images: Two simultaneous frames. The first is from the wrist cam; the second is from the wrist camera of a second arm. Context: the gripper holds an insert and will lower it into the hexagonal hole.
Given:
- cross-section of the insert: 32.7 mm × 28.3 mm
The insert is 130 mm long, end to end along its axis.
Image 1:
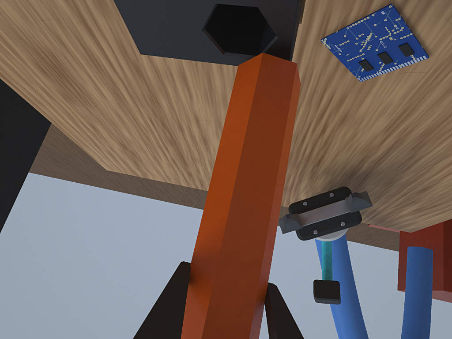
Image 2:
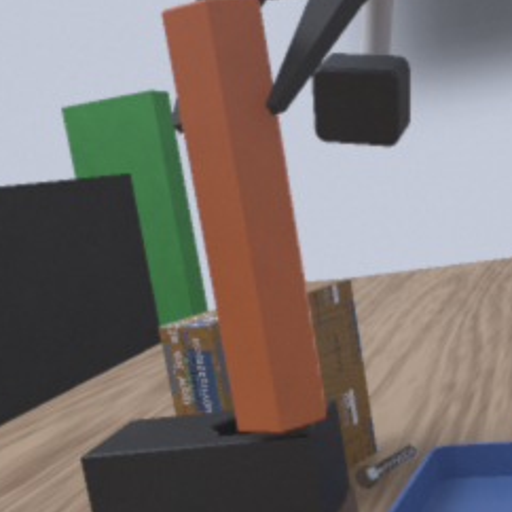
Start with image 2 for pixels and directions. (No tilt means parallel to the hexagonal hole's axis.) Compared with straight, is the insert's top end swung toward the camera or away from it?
The top end is swung toward the camera.
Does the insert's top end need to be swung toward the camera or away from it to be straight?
The top end needs to be swung away from the camera.
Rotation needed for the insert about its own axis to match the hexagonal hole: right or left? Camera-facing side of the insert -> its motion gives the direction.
right
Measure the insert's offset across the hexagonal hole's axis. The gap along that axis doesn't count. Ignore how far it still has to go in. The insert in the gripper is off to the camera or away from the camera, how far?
To the camera, 23 mm.
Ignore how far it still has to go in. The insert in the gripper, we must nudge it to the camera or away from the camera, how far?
Away from the camera, 23 mm.
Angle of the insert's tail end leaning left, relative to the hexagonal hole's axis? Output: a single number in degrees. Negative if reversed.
0.1
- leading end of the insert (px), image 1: [270, 73]
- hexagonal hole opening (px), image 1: [239, 33]
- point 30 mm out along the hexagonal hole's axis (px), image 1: [224, 89]
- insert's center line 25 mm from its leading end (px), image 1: [261, 118]
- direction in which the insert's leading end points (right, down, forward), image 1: [0.21, -0.93, 0.30]
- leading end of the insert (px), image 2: [283, 418]
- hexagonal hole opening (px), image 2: [257, 421]
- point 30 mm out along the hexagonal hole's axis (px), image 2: [242, 338]
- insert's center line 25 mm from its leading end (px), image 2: [270, 345]
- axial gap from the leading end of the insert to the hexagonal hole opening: 5 mm
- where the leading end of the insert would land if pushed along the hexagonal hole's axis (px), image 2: [285, 433]
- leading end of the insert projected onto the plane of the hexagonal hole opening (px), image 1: [272, 65]
